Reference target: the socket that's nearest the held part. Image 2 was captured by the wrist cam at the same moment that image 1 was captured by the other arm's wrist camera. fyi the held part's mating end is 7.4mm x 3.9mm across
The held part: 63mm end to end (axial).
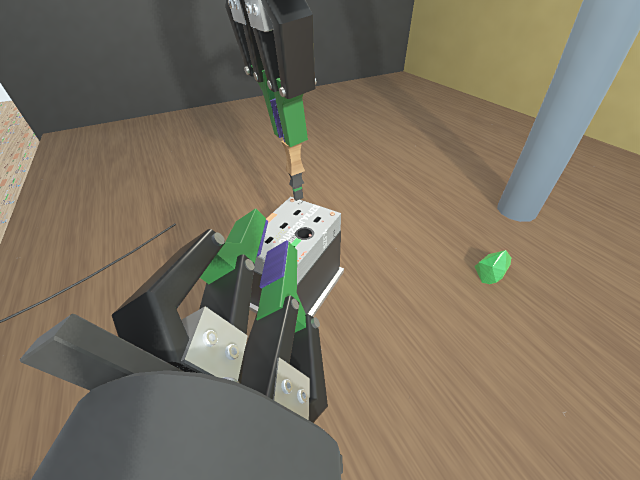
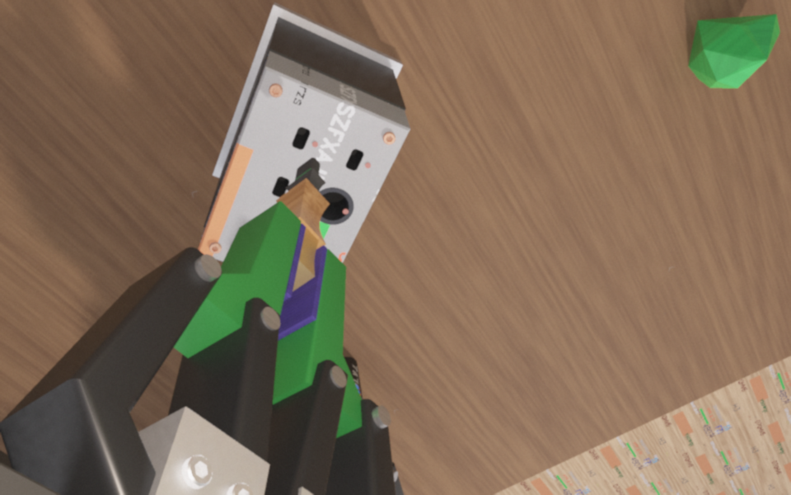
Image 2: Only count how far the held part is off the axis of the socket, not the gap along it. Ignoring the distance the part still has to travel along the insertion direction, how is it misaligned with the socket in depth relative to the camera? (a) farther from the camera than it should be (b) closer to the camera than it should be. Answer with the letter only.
a
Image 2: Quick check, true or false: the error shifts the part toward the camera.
False
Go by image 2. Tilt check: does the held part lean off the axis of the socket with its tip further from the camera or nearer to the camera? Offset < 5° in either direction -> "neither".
neither
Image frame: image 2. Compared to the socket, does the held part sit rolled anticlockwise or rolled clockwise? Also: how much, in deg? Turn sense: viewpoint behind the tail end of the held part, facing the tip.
Clockwise, 28.1°
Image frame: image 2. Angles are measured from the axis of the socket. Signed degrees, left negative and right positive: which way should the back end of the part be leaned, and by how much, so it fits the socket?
+2.7°
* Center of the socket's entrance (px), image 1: (297, 212)
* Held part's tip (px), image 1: (298, 198)
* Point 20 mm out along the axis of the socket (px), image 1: (295, 192)
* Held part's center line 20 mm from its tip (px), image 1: (295, 176)
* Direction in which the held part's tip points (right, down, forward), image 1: [0.06, 0.75, 0.66]
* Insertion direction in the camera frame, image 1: [0.02, 0.74, 0.68]
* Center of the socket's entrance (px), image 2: (301, 138)
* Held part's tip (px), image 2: (308, 166)
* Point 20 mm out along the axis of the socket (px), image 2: (299, 163)
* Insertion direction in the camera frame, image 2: [-0.10, -0.53, 0.84]
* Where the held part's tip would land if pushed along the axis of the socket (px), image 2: (309, 146)
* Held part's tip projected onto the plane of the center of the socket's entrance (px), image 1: (299, 214)
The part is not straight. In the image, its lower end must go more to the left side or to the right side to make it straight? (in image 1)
left
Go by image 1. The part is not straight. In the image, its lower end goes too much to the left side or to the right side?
right
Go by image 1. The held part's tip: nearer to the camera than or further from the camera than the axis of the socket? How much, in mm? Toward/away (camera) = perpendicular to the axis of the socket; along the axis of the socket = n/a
Nearer, 3.4 mm
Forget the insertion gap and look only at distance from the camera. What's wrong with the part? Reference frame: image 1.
Too close to the camera.
